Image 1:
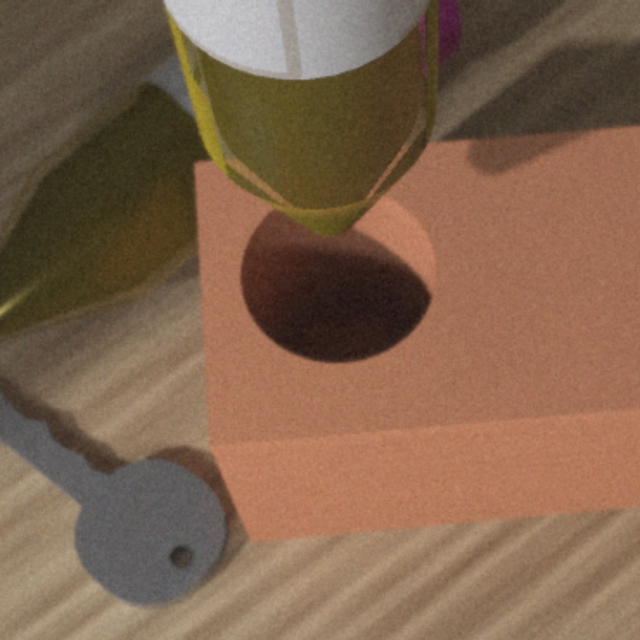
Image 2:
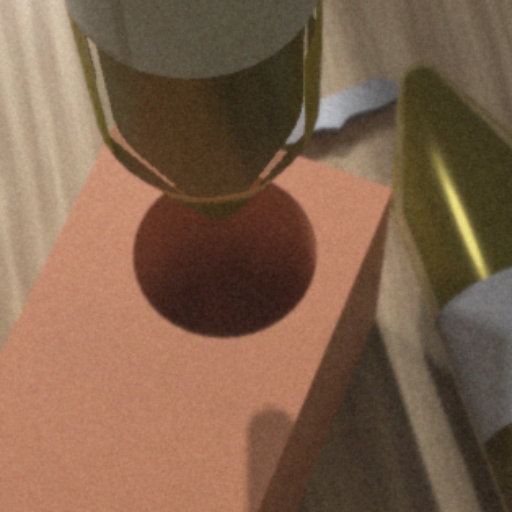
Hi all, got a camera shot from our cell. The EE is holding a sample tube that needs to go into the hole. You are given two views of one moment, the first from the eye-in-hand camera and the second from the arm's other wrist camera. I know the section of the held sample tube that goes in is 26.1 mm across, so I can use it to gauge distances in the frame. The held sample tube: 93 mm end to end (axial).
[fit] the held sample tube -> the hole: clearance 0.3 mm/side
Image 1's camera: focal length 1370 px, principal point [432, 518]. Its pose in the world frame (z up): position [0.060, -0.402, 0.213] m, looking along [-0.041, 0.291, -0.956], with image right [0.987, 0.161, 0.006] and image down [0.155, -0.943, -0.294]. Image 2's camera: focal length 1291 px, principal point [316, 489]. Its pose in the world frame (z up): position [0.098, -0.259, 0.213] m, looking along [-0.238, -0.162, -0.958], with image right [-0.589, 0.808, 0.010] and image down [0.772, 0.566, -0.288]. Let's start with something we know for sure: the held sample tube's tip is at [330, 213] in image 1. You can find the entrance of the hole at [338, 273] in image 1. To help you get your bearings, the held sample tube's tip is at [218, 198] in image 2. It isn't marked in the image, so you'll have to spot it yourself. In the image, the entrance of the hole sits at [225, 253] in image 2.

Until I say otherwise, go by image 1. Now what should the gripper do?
It's lined up and straight, so guide it straight in.
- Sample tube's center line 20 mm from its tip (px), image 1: [319, 120]
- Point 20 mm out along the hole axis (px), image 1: [328, 196]
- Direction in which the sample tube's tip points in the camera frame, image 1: [-0.01, 0.30, 0.95]
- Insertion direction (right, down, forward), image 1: [-0.01, 0.29, 0.96]
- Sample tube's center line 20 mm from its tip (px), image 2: [209, 112]
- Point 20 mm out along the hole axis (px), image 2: [216, 181]
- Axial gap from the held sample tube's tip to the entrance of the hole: 15.7 mm
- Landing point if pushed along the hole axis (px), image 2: [225, 253]
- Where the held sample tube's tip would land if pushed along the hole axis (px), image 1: [338, 272]
